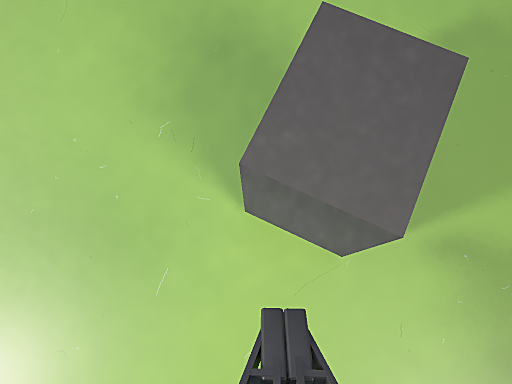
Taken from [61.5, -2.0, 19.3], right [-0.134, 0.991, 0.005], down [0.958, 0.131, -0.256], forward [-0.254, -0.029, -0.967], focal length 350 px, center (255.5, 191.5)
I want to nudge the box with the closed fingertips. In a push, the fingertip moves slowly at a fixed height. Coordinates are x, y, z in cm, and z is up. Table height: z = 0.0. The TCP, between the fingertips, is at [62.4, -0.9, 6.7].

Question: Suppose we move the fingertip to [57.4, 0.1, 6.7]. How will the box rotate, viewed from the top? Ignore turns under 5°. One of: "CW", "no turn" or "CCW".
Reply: no turn
